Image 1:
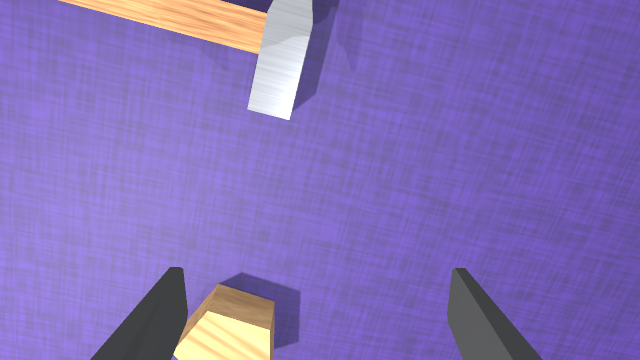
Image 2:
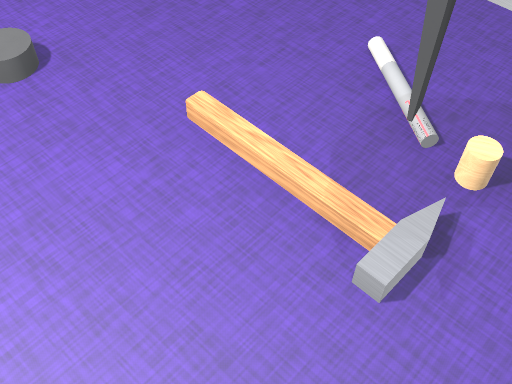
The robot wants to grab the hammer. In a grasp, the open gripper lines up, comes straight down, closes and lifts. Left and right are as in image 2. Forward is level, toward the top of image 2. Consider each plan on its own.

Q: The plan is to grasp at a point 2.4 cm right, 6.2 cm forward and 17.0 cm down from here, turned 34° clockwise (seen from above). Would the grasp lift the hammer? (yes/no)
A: yes

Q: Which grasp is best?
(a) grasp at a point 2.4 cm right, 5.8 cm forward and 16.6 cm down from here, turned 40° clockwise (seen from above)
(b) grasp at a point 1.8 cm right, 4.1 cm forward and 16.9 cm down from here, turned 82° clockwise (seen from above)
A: (a)

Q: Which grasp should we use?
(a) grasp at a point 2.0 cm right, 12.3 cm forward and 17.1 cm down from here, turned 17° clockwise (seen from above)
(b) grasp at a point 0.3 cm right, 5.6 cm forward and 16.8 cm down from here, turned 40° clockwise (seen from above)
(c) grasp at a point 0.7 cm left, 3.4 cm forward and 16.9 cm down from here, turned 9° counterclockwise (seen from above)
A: (c)

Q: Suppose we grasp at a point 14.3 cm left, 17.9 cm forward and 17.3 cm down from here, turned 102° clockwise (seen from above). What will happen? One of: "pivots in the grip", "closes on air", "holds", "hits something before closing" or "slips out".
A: pivots in the grip

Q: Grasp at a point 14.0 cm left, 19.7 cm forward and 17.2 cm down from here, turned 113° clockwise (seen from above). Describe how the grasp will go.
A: It swings in the fingers, since they grip too far from its center of mass.

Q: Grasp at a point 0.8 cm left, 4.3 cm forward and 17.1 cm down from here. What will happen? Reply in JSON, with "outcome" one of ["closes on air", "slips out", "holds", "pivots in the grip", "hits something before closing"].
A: {"outcome": "holds"}

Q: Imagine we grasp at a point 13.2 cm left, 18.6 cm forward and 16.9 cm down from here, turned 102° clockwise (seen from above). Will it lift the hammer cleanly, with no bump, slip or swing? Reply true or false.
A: false
